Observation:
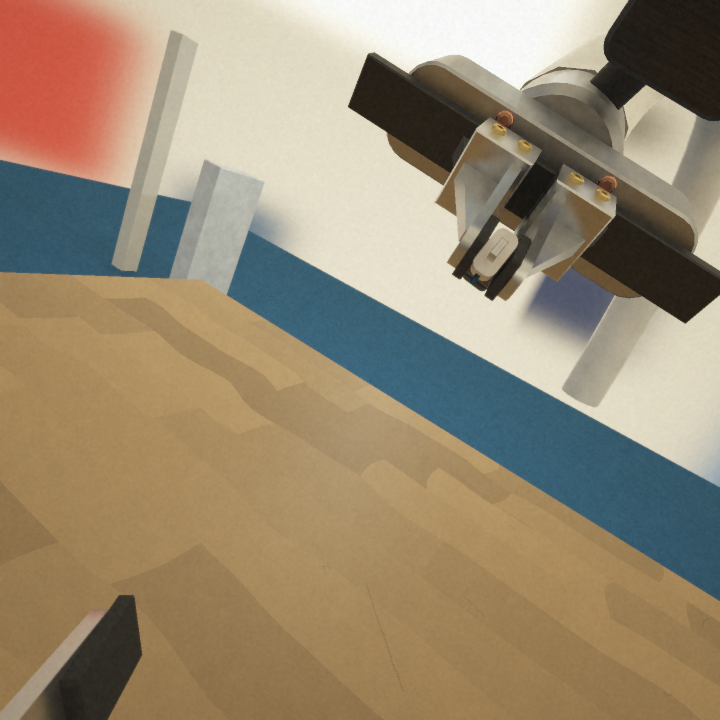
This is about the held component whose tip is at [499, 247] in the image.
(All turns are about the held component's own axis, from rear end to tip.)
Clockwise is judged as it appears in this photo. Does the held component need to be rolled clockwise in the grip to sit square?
no
